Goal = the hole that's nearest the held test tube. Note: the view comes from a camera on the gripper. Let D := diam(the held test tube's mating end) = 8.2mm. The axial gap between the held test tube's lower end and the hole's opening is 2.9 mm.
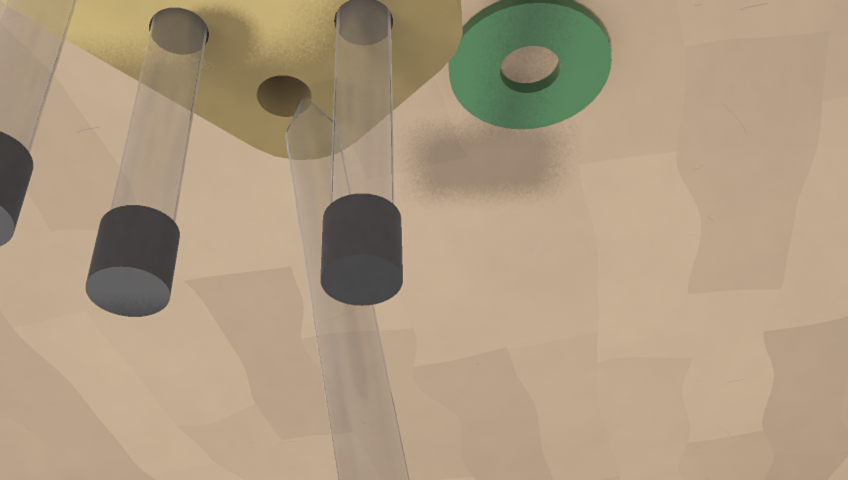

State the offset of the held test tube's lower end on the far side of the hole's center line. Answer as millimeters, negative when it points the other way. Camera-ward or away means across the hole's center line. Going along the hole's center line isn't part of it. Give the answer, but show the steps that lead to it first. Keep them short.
Tip at [306, 103], hole at [284, 96]
Gap along the axis ≈ 2.9 mm
Pushed straight in, it lands at [307, 91]
Its miss has a component of 7.2 px towards the camera
Scale that way ≈ 4.68 px/mm
Offset = 7.2 / 4.68 = 1.5 mm
Answer: -1.5

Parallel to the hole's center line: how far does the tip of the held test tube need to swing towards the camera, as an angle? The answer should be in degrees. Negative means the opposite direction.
2

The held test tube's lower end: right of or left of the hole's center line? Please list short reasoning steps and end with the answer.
Tip at [306, 103], hole at [284, 96]
Gap along the axis ≈ 2.9 mm
Pushed straight in, it lands at [307, 91]
Its miss has a component of 22.3 px right
Scale that way ≈ 6.26 px/mm
Offset = 22.3 / 6.26 = 3.6 mm
Answer: right

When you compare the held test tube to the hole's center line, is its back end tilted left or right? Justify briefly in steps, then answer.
Tip at [306, 103]
50 mm back along its center line: [352, 357]
If it were straight, that would be at [290, 367]
The difference has a component of 60.5 px right
At about 7.89 px/mm, that's 60.5 / 7.89 = 7.7 mm
Its back end leans asin(7.7 / 50) = 9° that way, so its tip points left
Answer: right

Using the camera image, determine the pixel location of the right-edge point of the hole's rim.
[311, 99]

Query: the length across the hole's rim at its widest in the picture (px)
55

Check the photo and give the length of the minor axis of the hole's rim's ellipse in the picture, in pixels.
41

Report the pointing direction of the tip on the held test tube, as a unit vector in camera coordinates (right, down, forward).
[-0.19, -0.73, 0.65]

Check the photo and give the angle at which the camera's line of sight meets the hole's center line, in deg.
42

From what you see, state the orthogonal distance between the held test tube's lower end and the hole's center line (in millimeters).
3.9
